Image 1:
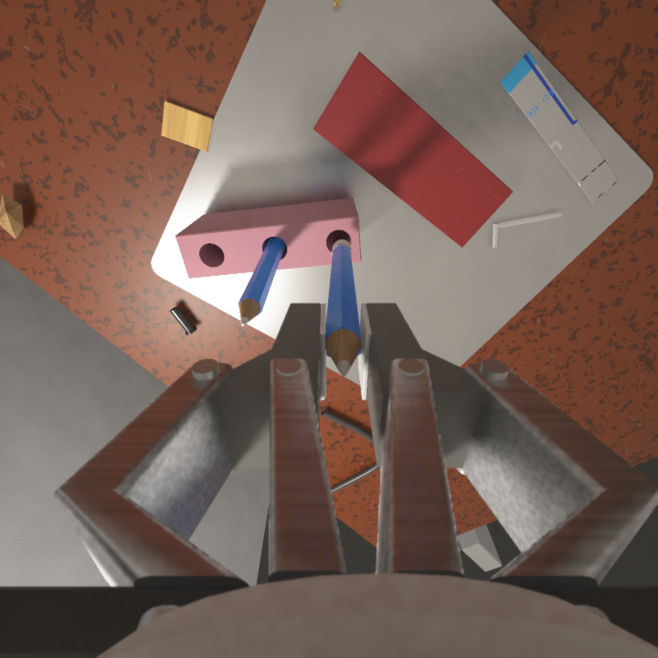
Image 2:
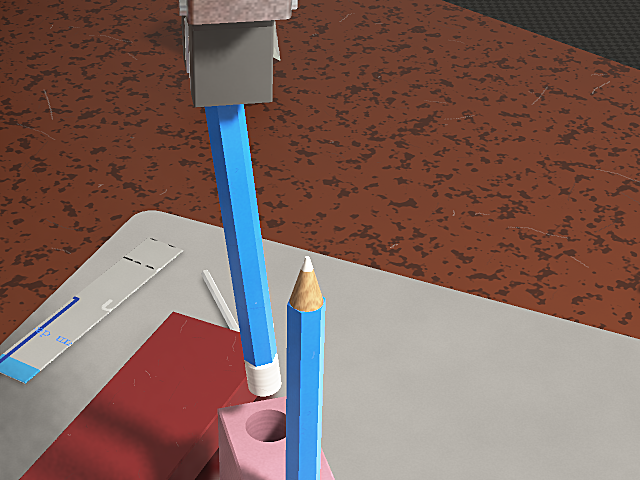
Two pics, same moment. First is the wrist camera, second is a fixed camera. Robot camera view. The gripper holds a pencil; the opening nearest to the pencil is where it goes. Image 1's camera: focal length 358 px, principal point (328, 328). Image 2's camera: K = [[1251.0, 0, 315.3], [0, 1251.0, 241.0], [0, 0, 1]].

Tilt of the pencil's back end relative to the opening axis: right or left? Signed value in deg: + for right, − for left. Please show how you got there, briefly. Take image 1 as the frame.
Leading end at (341, 248)
50 mm back along its center line: (342, 272)
If it were straight, that would be at (345, 284)
The difference has a component of 2.1 px left
At about 2.33 px/mm, that's 2.1 / 2.33 = 0.9 mm
Its back end leans asin(0.9 / 50) = 1° that way, so its leading end points right
Answer: -1
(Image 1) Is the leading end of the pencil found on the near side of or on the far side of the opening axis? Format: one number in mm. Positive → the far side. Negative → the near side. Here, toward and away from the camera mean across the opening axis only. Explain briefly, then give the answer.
Image 1: leading end at (341, 248), opening at (338, 242)
Image 2: leading end at (265, 387), opening at (268, 425)
Let g be the gap along the axis, d the offset away from image 1's camera, and s the offset to the right in image 1
s ≈ 1.5 mm
In image 1 it looks 3.5 mm out along the axis: 0.29 g + 0.96 d - 0.01 s = 3.5
In image 2 it looks 12.0 mm out along the axis: 0.73 g + 0.17 d + 0.66 s = 12.0
Solving: g = 15.3 mm, d = -1.0 mm
Answer: -1.0
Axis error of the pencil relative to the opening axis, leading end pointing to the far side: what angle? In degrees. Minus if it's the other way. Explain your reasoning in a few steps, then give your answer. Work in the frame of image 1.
If it were straight, the pencil would be seen about 18° from end-on
It's seen about 11° from end-on
Its back end leans 18 - 11 = 7° to the near side, so its leading end points to the far side
Answer: 7
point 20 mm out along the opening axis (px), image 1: (339, 253)
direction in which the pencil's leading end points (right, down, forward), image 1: [0.03, -0.41, 0.91]
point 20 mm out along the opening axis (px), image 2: (268, 377)
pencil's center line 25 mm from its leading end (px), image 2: (256, 326)
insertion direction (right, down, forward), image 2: [-0.02, 0.82, 0.57]
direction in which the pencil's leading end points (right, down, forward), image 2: [0.08, 0.79, 0.60]
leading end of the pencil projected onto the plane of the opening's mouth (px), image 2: (265, 423)
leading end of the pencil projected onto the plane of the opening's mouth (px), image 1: (341, 240)
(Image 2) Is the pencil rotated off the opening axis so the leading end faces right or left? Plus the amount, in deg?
6 degrees right
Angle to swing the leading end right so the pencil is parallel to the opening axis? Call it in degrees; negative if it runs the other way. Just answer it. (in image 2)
-6
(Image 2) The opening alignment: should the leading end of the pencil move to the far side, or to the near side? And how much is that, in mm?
1.2 mm to the near side
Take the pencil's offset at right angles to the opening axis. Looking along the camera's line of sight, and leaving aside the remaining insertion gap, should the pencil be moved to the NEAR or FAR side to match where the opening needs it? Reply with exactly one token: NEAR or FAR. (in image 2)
NEAR
